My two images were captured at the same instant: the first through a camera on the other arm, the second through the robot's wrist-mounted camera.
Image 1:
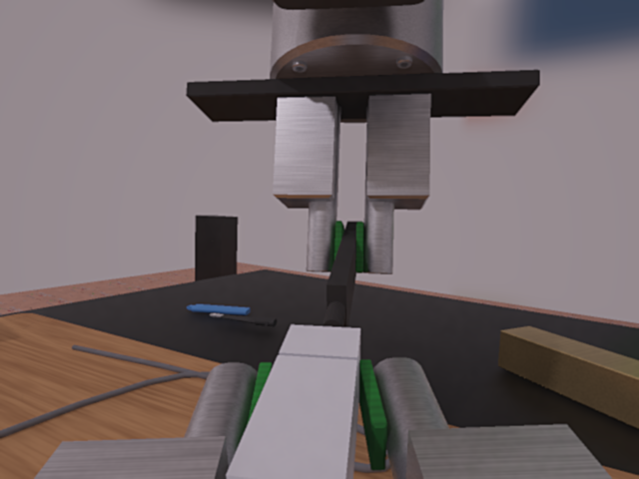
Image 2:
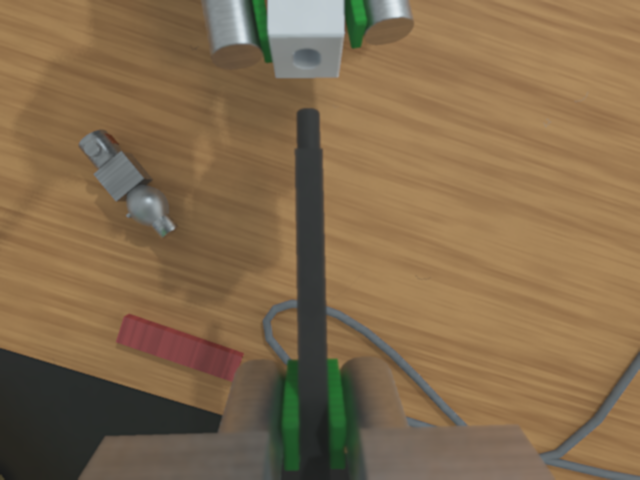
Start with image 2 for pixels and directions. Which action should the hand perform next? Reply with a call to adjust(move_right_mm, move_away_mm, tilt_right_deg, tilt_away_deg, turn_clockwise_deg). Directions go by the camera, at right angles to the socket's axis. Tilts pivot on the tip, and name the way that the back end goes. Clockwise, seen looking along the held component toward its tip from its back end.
adjust(0.0, 0.1, 0, 0, 0)
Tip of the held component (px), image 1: (332, 331)
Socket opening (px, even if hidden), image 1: (326, 359)
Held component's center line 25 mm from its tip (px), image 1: (342, 288)
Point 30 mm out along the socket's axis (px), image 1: (340, 297)
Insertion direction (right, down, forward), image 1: [-0.14, 0.28, -0.95]
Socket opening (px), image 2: (306, 59)
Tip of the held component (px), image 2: (308, 114)
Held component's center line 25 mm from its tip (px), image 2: (310, 240)
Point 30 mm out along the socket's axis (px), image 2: (309, 207)
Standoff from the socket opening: 11 mm
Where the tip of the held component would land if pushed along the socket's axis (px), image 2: (307, 59)
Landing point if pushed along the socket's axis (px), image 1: (325, 359)
